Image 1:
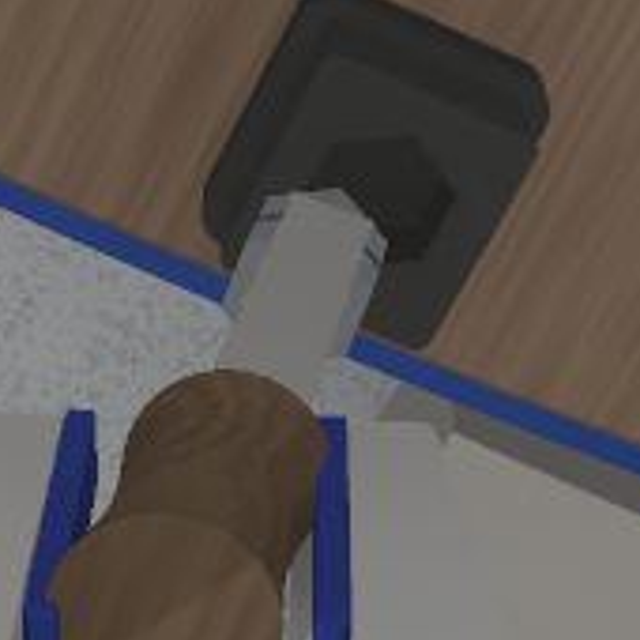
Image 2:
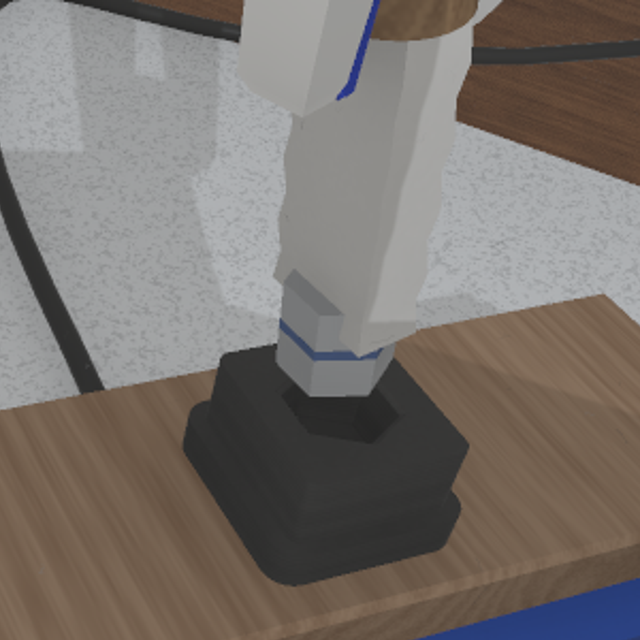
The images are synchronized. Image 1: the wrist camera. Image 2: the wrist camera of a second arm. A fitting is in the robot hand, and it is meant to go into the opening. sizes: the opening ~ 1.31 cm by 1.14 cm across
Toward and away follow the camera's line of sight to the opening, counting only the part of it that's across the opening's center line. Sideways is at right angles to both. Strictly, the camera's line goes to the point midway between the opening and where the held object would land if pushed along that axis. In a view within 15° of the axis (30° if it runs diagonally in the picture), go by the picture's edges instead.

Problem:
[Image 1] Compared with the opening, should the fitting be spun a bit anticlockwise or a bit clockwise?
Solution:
clockwise
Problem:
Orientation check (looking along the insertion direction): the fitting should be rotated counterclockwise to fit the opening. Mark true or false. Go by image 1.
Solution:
False
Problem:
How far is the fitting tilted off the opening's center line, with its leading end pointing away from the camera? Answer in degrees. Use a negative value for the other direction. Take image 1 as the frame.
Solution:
5
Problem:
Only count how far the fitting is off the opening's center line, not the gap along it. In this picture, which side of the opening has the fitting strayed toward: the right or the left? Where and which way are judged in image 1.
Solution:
It has strayed toward the left.
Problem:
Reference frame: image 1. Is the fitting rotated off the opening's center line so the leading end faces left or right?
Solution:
right
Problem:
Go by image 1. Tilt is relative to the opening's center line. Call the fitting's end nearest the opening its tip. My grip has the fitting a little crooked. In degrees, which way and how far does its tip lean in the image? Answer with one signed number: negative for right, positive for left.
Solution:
-8°
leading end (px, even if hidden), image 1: (316, 248)
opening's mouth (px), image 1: (377, 207)
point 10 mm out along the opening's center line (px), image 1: (381, 259)
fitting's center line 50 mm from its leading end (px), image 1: (194, 549)
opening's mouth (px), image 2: (341, 401)
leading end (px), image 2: (333, 363)
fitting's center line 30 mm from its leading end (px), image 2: (371, 104)
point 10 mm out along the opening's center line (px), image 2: (366, 328)
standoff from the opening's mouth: 8.2 mm
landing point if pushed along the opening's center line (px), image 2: (314, 421)
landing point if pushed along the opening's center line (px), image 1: (315, 207)
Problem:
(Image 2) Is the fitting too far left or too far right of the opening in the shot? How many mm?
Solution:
Left, 2.0 mm
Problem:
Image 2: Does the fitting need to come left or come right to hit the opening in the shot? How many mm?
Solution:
Right, 2.0 mm
